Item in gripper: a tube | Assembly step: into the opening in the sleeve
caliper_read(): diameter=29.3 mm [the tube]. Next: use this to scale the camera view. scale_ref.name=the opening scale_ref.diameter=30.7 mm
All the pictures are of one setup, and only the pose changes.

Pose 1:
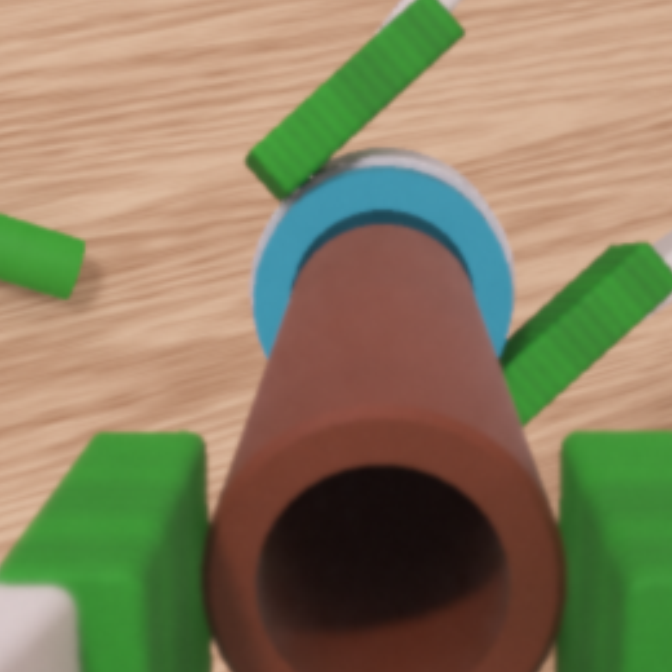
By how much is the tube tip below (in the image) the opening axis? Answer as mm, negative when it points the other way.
0.0

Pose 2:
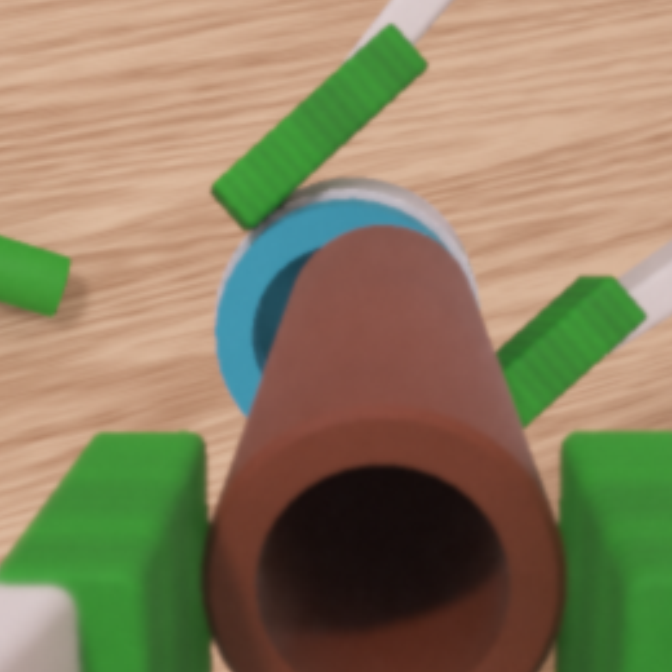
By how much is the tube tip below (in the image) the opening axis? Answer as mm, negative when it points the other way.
-5.4

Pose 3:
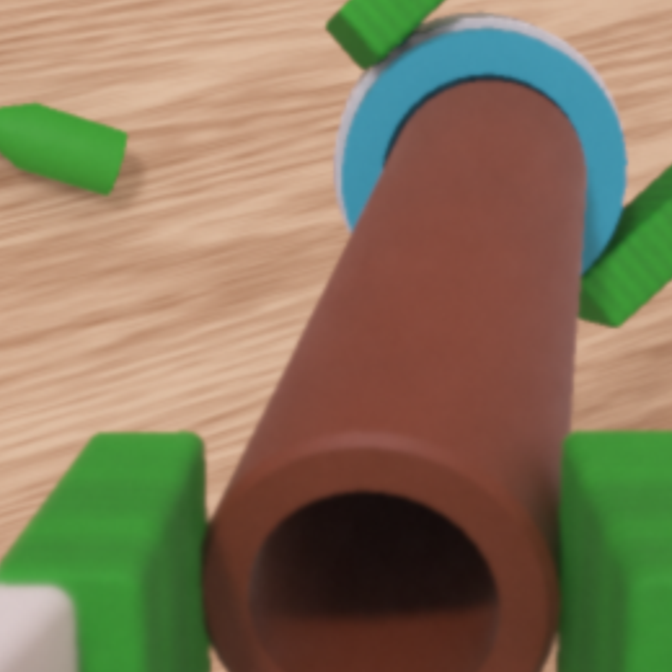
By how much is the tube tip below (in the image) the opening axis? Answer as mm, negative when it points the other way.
-0.1

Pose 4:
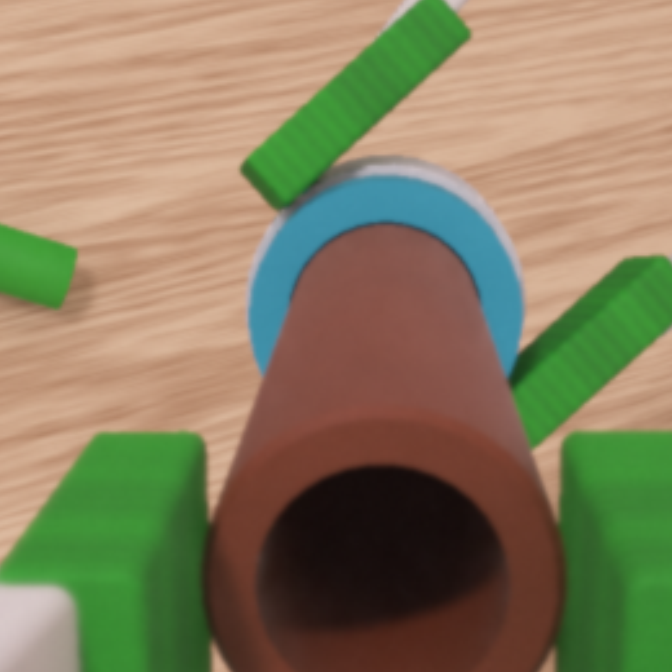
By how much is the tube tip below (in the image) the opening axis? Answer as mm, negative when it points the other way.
-0.3

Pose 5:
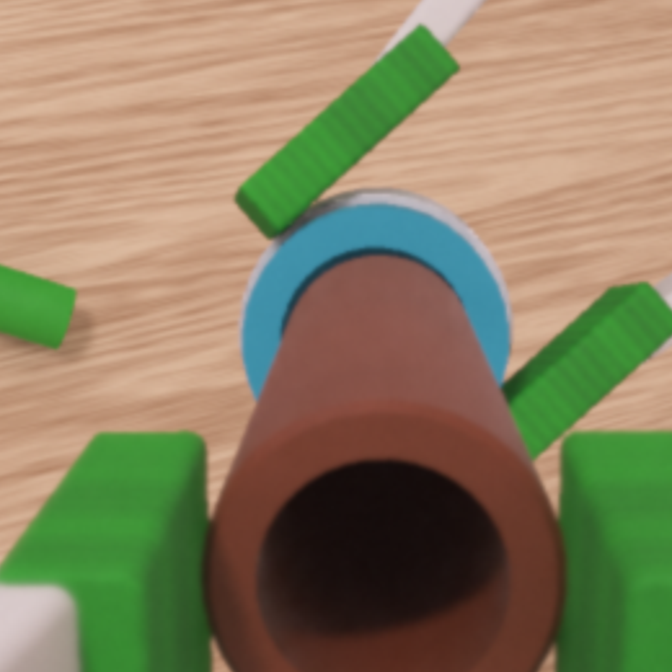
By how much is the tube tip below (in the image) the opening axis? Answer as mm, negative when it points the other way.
0.1

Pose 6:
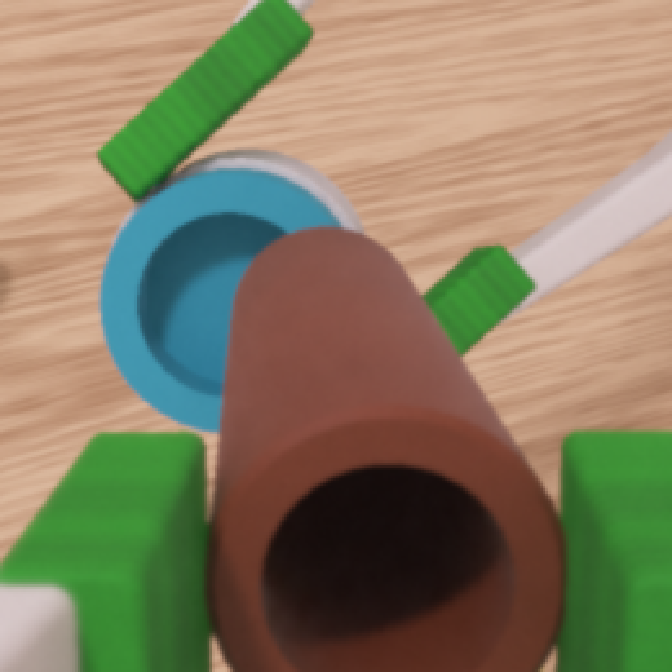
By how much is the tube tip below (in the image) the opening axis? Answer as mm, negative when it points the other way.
0.3

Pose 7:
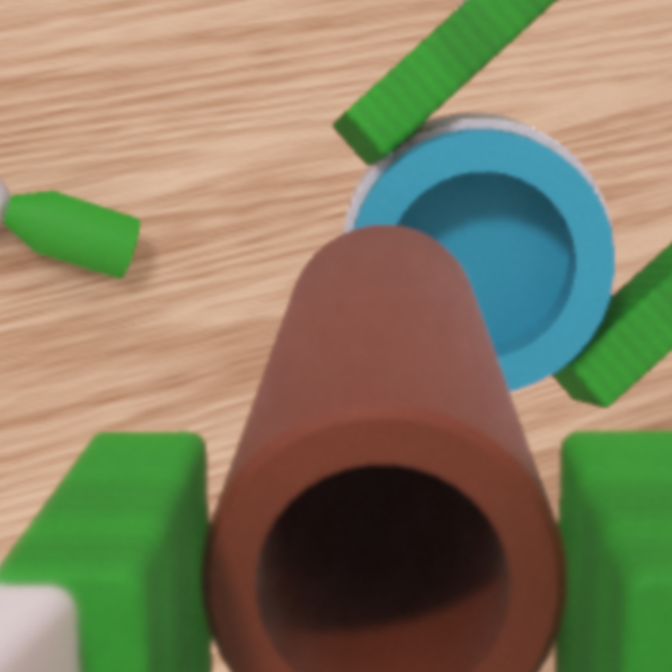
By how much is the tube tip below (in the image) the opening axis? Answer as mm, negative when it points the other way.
6.5

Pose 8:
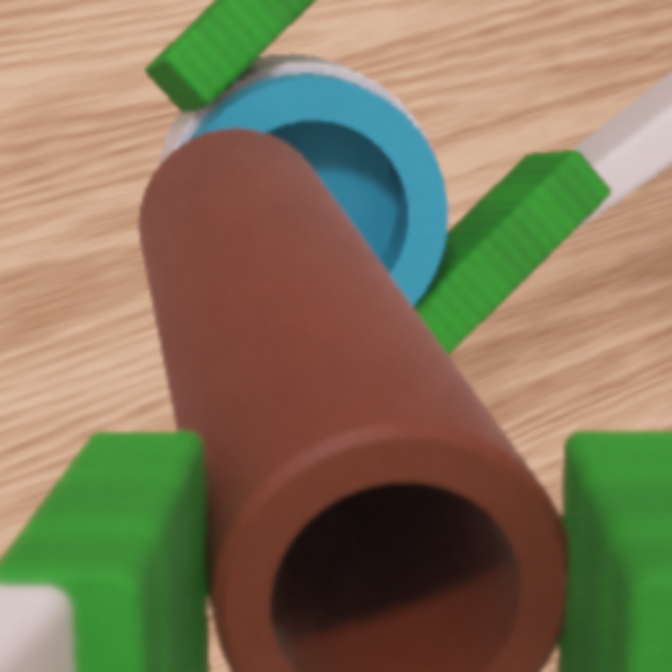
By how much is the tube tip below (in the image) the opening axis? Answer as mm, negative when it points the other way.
0.1
